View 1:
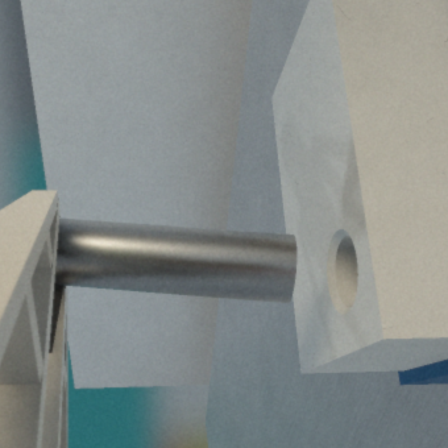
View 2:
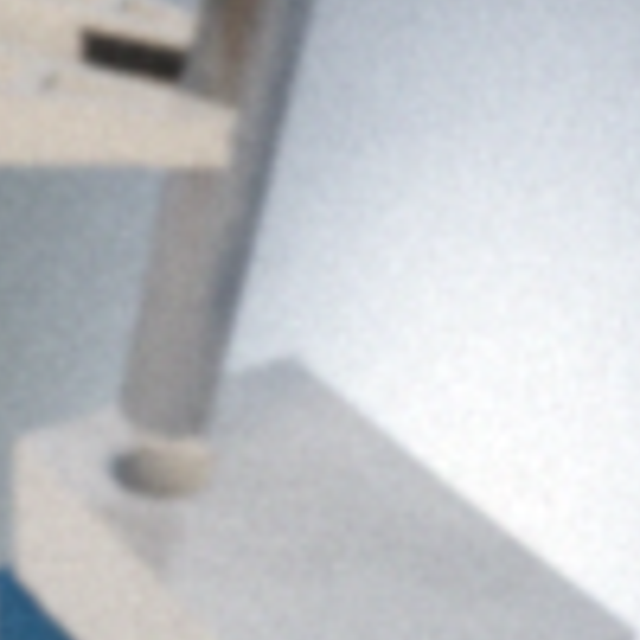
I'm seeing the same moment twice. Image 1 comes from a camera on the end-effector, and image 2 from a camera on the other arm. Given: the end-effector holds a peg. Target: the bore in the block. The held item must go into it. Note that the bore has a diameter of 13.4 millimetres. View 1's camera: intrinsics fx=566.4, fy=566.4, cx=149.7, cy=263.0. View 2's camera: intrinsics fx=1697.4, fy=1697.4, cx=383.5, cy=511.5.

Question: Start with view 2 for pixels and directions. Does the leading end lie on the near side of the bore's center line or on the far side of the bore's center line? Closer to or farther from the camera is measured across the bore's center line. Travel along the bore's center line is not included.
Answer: Near side
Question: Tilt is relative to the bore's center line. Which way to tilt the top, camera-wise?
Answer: Away from the camera.
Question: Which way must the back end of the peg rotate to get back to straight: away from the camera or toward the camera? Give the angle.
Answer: Away from the camera, 3.5°
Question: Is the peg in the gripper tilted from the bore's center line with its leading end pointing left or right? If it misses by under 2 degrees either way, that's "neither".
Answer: Left
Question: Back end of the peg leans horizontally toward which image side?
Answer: Right
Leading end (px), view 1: (290, 269)
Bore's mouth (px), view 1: (341, 271)
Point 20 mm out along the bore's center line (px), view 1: (233, 274)
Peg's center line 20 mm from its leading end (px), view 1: (182, 260)
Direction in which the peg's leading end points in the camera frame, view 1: [0.99, 0.08, -0.08]
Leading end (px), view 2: (165, 409)
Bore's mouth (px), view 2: (161, 465)
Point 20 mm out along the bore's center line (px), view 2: (169, 339)
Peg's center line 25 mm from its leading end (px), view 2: (200, 251)
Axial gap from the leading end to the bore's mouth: 9.6 mm
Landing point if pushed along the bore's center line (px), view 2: (161, 468)
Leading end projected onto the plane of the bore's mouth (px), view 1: (341, 267)
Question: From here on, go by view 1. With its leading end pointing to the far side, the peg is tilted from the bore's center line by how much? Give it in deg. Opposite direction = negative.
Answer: -5.9
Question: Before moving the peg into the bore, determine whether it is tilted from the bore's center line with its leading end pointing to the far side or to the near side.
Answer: Near side
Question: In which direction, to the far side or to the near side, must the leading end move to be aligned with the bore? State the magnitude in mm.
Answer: Far side, 0.3 mm
